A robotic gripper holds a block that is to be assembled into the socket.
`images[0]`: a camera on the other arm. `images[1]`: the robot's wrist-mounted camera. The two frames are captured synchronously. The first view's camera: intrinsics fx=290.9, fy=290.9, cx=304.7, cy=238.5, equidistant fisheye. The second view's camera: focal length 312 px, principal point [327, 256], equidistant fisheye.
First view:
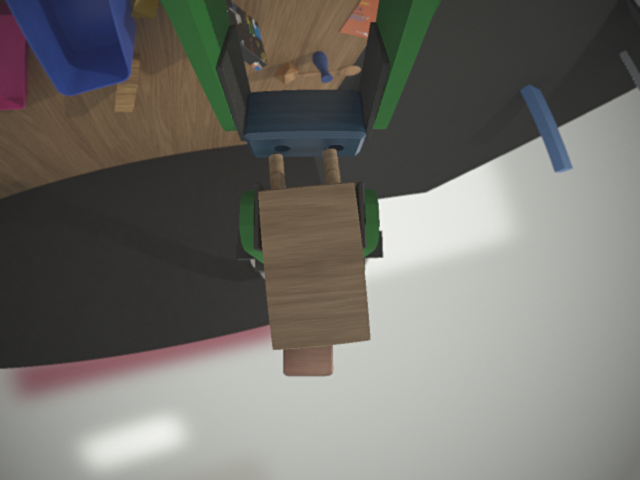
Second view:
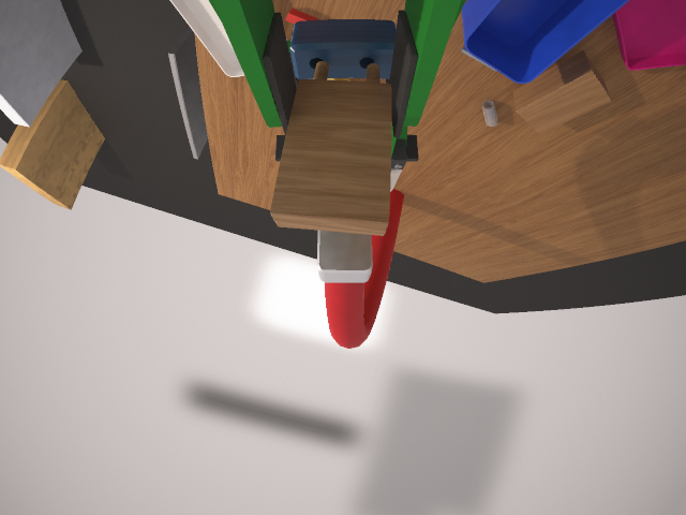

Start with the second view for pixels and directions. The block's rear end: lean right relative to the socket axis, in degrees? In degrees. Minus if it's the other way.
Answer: -5
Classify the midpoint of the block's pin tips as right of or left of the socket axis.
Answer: Right
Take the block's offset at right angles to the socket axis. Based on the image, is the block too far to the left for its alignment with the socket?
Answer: No
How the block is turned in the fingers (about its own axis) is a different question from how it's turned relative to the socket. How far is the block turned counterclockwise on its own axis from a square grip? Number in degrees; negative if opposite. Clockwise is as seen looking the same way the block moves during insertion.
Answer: 0
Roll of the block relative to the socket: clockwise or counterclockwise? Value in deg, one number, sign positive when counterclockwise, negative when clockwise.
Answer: 0
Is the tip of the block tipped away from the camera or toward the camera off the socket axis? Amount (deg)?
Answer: Away, 1°
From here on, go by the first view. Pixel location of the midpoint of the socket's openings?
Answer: [308, 148]
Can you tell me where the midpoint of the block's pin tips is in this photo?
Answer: [302, 152]
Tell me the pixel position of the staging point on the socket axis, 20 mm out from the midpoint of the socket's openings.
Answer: [309, 201]
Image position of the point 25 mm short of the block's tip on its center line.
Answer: [309, 219]
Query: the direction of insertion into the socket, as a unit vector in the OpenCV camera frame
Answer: [-0.01, -0.99, 0.11]
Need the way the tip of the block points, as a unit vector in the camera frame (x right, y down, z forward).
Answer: [-0.10, -0.99, 0.10]
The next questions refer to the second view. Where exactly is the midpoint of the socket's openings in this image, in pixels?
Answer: [342, 63]
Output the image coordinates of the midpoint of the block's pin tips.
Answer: [348, 65]
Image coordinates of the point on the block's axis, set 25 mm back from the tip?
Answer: [342, 110]
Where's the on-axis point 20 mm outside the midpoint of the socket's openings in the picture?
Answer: [342, 97]
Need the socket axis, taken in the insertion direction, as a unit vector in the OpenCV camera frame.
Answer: [0.02, -0.97, 0.25]
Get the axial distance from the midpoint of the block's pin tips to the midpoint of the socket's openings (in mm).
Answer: 1.6 mm
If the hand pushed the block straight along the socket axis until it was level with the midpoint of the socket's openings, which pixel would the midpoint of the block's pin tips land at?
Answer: [348, 63]
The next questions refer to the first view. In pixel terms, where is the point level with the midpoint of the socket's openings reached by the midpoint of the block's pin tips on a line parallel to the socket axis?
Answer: [302, 148]
